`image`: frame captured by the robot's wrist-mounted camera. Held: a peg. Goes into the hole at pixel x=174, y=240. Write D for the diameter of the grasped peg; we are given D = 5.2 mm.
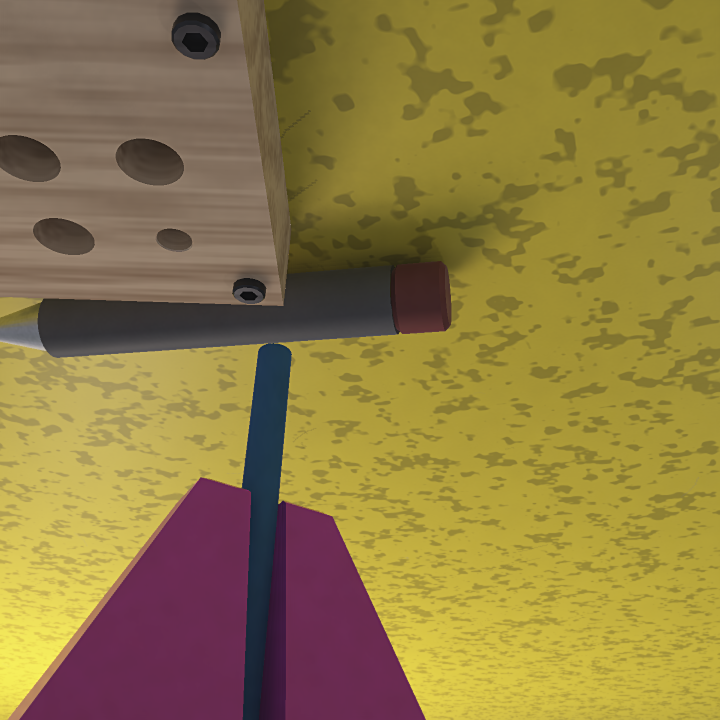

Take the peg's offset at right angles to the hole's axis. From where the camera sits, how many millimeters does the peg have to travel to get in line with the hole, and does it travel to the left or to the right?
18.1 mm, to the left
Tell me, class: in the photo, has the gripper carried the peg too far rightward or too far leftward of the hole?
It has carried it too far rightward.
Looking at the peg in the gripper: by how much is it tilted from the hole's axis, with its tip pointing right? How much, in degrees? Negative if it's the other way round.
+1
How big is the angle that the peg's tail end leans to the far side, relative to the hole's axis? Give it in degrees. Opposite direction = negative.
-8
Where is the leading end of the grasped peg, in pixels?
x=274, y=353
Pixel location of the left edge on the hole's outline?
x=156, y=237
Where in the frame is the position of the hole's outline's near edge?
x=174, y=229
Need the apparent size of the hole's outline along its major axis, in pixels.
36
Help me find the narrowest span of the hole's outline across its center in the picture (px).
21
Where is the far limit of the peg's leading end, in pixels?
x=272, y=363
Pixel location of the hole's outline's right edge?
x=192, y=243
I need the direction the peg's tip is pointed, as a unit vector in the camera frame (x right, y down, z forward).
[0.02, -0.80, 0.60]
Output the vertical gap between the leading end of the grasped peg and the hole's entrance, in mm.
19.6
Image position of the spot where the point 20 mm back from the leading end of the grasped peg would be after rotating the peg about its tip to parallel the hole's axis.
x=262, y=474
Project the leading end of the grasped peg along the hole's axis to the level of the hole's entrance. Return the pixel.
x=285, y=251
